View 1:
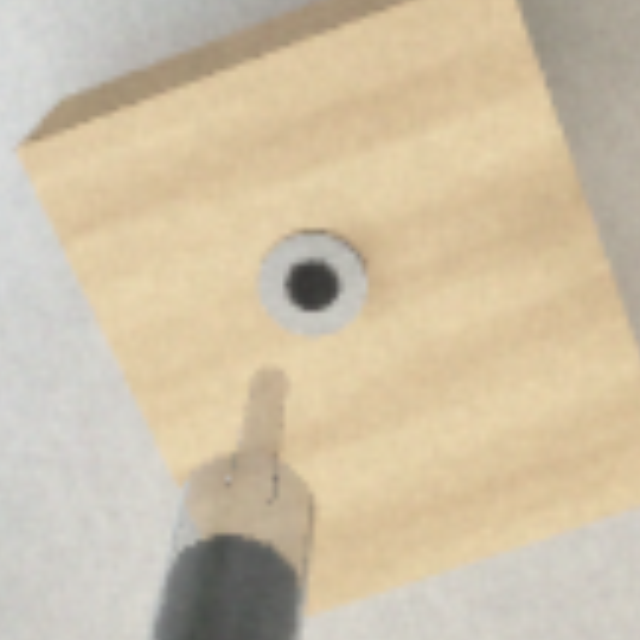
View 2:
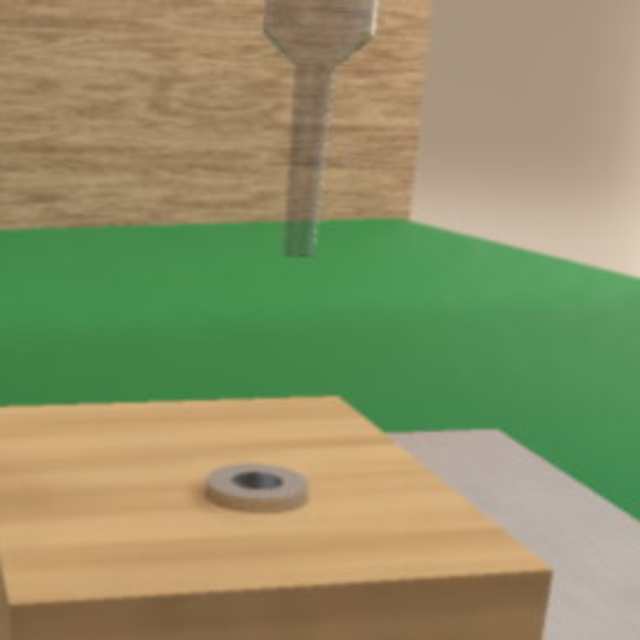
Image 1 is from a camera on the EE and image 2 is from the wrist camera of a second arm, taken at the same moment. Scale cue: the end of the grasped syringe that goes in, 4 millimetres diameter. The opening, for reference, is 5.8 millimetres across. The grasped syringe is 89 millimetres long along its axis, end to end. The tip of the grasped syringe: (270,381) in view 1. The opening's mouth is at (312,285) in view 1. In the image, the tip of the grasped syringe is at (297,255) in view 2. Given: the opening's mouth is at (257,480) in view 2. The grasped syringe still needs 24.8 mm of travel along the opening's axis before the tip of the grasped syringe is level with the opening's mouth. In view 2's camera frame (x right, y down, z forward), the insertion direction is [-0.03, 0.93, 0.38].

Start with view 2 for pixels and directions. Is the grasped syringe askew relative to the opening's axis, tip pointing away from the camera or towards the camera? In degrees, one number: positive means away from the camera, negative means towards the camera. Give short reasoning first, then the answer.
If it were straight, the grasped syringe would be seen about 81° from end-on
It's seen about 88° from end-on
Its tail end leans 88 - 81 = 7° away from the camera, so its tip points towards the camera
Final answer: -7
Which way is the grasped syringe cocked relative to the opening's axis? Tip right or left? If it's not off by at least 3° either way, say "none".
none
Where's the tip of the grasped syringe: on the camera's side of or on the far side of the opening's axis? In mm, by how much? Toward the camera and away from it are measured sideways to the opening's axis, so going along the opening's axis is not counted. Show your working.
View 2: tip at (297,255), opening at (257,480)
View 1: tip at (270,381), opening at (312,285)
Let g be the gap along the axis, d the offset away from view 2's camera, and s the offset to the right in view 2
s ≈ 2.7 mm
In view 2 it looks 23.6 mm out along the axis: 0.94 g + 0.33 d = 23.6
In view 1 it looks 9.3 mm out along the axis: 0.32 g + 0.93 d + 0.2 s = 9.3
Solving: g = 24.8 mm, d = 0.9 mm
Final answer: 0.9 mm to the far side
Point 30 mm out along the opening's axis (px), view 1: (296,393)
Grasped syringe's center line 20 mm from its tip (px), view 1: (249,499)
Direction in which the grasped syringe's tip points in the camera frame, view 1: [0.00, -0.48, 0.88]
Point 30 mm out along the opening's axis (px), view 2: (274,204)
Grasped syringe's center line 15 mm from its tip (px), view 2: (311,103)
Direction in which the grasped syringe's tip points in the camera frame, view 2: [-0.06, 0.96, 0.26]
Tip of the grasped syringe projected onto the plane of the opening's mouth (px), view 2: (282,479)
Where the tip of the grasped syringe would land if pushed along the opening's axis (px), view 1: (287,294)
